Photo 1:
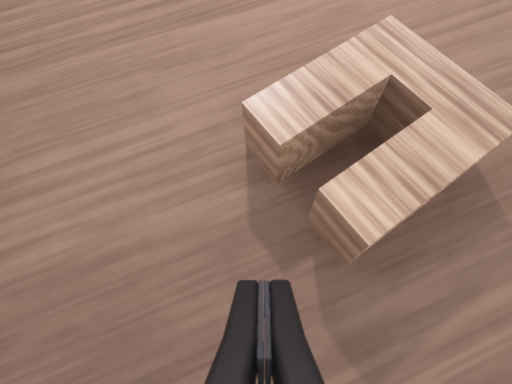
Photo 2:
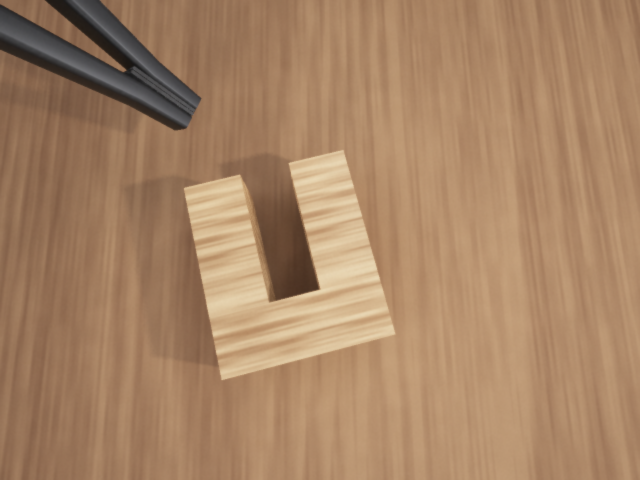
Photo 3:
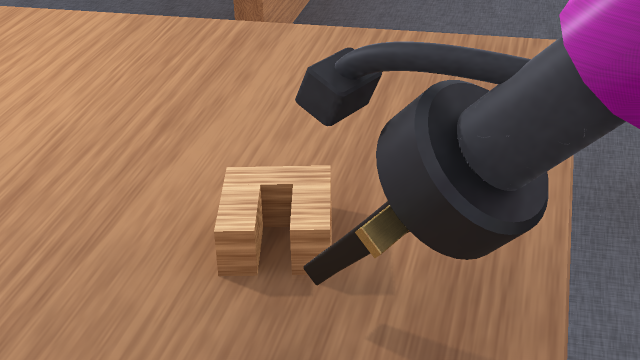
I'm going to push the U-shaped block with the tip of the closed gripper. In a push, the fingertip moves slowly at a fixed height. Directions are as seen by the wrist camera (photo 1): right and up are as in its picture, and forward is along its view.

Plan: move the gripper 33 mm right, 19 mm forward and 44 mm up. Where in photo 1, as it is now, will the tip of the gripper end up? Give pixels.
[352, 162]

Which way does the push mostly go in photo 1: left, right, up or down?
up

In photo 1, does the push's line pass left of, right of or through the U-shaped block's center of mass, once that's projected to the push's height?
Through it

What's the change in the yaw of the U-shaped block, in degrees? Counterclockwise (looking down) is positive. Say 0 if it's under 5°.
0
